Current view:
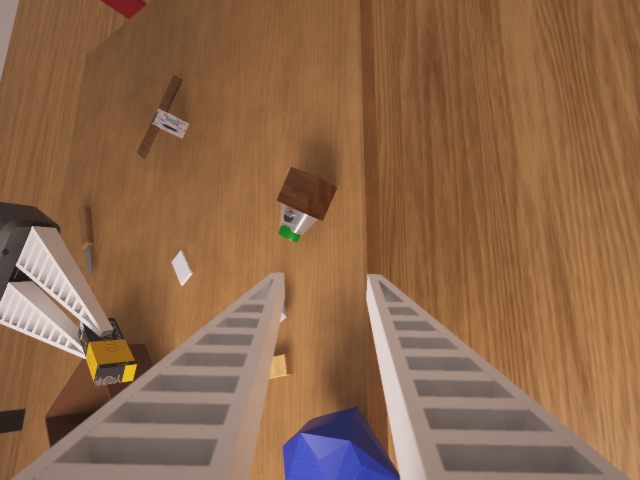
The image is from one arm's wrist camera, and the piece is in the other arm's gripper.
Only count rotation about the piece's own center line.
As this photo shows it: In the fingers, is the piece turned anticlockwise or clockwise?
anticlockwise
